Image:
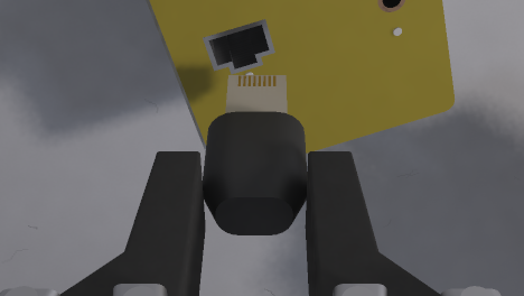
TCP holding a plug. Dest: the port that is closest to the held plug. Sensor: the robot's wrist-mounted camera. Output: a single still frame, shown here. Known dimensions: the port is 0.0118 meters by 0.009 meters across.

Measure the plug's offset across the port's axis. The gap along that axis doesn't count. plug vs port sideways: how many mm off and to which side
1.5 mm, right
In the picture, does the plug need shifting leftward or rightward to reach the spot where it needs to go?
It needs shifting leftward.
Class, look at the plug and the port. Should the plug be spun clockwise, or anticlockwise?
anticlockwise
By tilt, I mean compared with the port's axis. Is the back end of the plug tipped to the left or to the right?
left
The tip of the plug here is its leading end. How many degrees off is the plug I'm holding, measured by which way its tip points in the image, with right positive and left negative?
9.8°
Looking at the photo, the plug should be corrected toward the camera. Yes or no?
Yes
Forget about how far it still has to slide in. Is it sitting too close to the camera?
No
